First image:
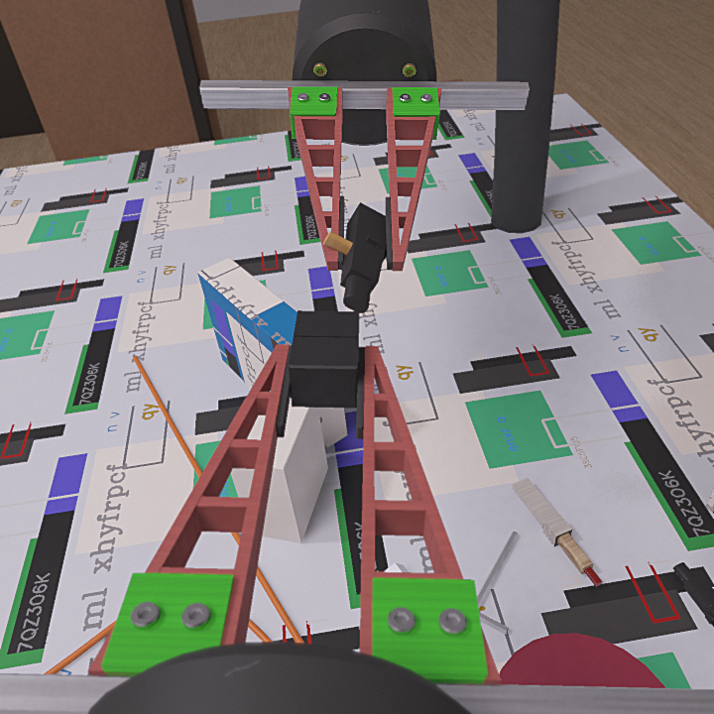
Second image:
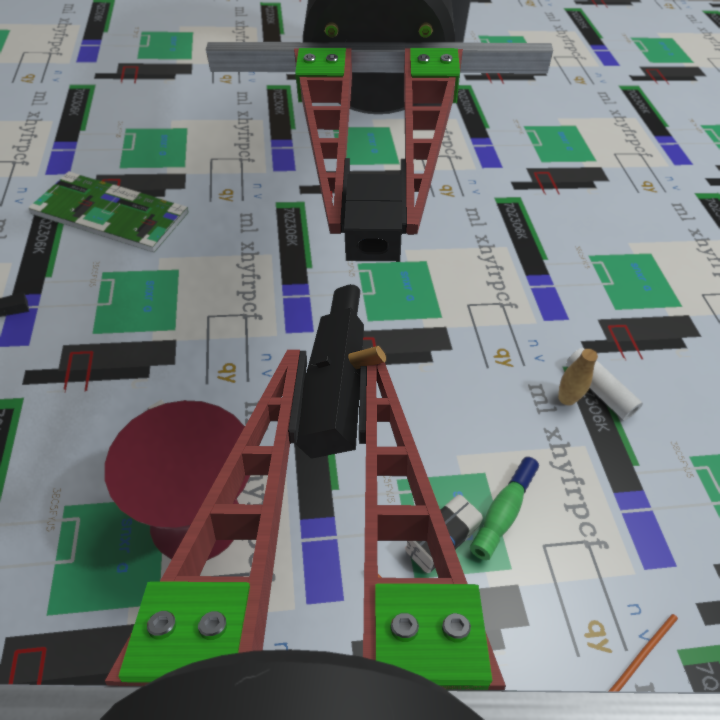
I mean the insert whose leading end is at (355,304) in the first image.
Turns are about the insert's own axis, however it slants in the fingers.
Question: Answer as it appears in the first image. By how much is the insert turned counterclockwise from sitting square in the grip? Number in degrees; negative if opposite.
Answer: -28
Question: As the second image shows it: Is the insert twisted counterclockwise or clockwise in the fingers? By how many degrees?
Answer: Counterclockwise, 28°
